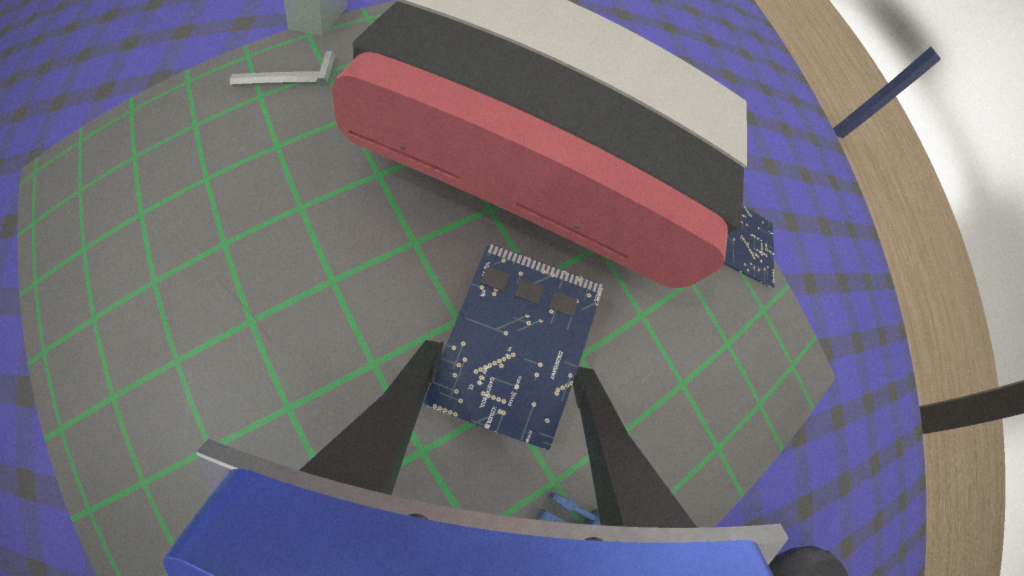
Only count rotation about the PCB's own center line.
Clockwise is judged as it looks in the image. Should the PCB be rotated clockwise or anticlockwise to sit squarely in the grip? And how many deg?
Clockwise, 1°

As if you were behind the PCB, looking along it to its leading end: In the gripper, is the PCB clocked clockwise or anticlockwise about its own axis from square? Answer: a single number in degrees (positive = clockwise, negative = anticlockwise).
-1

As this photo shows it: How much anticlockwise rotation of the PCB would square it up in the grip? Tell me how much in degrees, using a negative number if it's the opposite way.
-1

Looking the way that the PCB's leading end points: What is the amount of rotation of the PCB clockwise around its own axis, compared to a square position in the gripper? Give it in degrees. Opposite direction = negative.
-1
